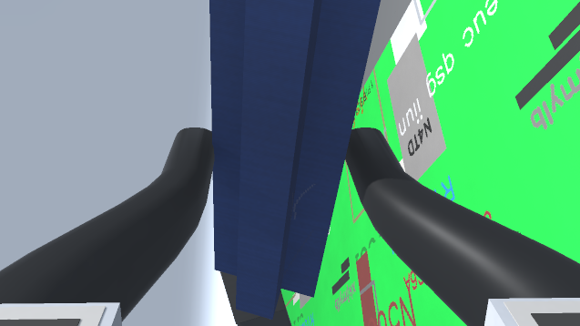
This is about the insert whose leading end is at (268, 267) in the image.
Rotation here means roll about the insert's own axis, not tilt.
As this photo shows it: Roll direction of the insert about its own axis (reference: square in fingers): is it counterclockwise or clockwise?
clockwise
